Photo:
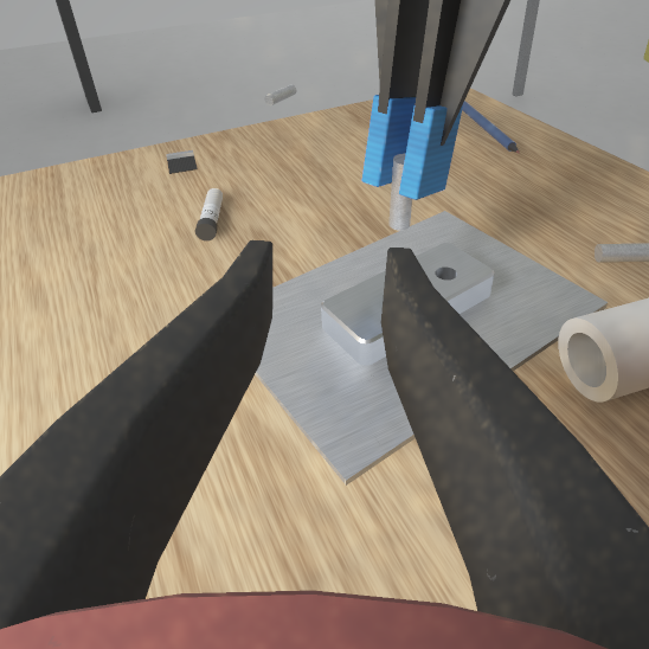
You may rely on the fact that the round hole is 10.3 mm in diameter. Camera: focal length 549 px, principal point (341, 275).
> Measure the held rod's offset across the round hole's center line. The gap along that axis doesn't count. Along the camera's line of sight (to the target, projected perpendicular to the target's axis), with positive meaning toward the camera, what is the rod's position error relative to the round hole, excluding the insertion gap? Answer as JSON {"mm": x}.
{"mm": -3.9}
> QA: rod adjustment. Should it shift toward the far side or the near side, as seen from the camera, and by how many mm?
Near side, 3.9 mm
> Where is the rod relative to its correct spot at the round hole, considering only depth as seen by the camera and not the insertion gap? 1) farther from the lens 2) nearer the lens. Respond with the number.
1
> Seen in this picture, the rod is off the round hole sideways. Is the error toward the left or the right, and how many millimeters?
Toward the left, 23.3 mm
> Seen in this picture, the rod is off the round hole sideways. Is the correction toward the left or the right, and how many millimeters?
Toward the right, 23.3 mm
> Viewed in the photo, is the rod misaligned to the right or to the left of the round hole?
Left
